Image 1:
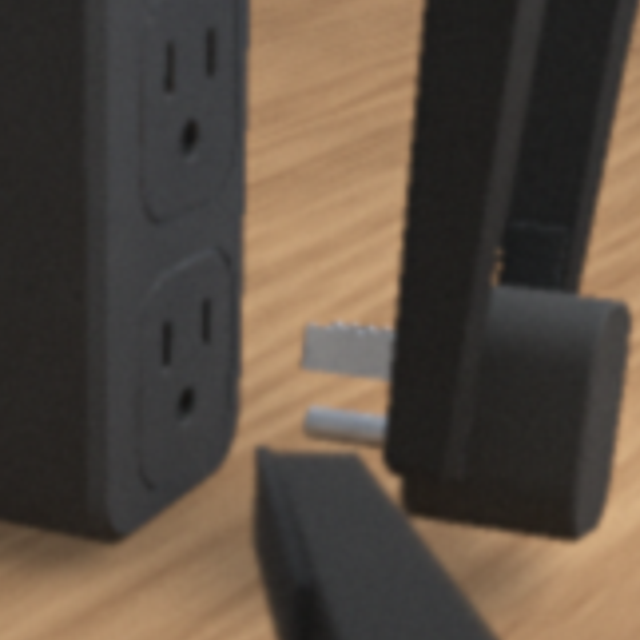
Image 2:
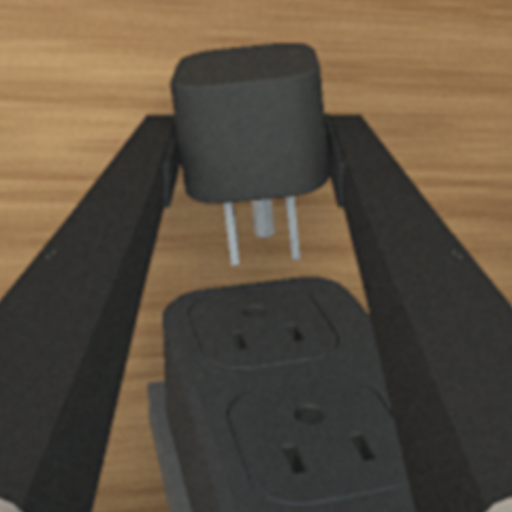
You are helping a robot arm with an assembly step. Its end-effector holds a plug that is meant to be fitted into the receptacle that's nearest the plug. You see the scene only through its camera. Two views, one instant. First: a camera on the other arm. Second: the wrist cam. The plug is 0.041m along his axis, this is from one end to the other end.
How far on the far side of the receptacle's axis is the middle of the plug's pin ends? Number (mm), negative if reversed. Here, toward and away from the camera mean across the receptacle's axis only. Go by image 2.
-1.3
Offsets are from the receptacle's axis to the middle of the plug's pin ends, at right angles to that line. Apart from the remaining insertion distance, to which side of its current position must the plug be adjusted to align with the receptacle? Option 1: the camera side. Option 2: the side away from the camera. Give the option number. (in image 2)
2
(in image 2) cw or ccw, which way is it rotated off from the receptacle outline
cw
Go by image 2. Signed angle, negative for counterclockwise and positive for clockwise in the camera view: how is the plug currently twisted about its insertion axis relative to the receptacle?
15°
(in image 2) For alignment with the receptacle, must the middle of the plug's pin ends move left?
yes
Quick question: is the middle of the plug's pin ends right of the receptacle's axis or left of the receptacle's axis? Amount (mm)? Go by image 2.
0.8 mm right
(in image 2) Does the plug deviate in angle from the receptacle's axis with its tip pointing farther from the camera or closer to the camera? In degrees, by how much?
1 degree farther
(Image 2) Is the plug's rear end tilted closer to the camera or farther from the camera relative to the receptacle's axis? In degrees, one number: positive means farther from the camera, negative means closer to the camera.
-1
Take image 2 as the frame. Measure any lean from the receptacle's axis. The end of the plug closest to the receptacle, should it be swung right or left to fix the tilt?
It should be swung left.
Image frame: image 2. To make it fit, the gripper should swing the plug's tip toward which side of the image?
Left
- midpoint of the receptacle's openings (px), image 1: (186, 368)
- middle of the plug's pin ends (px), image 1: (312, 381)
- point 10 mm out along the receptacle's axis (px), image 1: (249, 379)
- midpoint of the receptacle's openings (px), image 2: (261, 324)
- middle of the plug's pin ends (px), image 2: (265, 245)
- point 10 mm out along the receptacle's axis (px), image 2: (261, 284)
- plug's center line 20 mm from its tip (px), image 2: (255, 159)
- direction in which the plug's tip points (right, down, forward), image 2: [0.11, 0.95, 0.30]
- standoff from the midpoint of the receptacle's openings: 19.9 mm
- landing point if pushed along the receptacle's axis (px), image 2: (265, 327)
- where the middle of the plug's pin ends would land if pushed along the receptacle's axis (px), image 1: (185, 359)
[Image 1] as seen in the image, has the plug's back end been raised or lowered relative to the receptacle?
it's been raised.
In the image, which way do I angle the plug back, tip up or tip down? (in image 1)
Tip up
